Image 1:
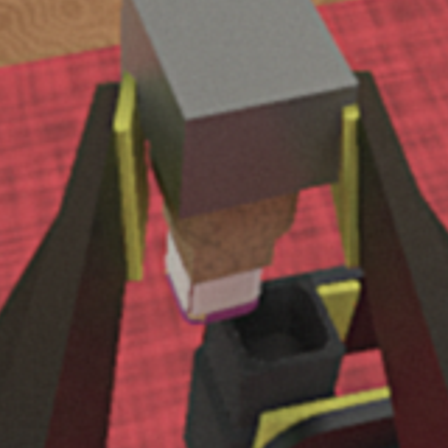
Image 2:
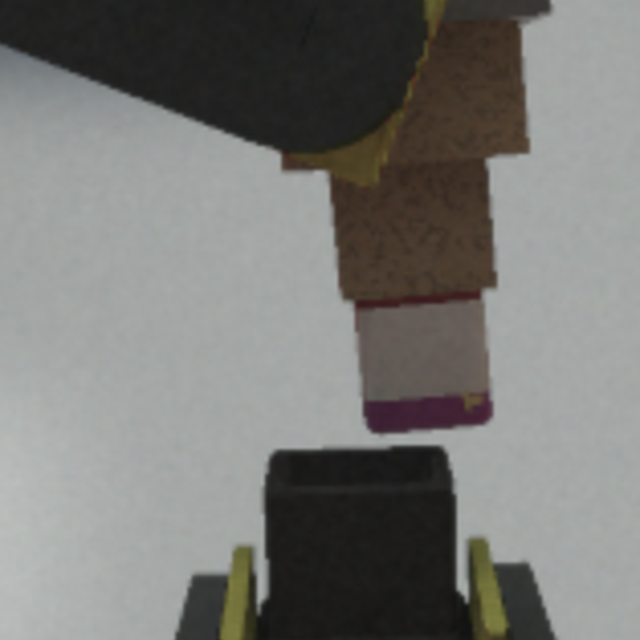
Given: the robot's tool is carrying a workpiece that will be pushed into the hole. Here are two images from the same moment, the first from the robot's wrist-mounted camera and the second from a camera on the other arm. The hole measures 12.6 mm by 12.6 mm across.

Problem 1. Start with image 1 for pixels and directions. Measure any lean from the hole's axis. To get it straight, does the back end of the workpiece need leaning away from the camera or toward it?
Away from the camera
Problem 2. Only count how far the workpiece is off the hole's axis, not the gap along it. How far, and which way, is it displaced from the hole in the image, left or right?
10.1 mm left
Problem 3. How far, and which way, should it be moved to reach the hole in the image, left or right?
10.1 mm right
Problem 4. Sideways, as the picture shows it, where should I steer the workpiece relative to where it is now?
Further right
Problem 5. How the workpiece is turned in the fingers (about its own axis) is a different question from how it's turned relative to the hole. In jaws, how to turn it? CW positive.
+17°
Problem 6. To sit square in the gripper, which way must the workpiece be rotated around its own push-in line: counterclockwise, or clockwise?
It must be rotated clockwise, by 17 degrees.
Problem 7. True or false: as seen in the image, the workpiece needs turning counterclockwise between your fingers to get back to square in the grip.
False
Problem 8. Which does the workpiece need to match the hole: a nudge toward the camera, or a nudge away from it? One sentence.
It needs a nudge toward the camera.
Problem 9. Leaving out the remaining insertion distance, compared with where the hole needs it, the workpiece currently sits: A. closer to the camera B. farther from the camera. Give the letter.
B
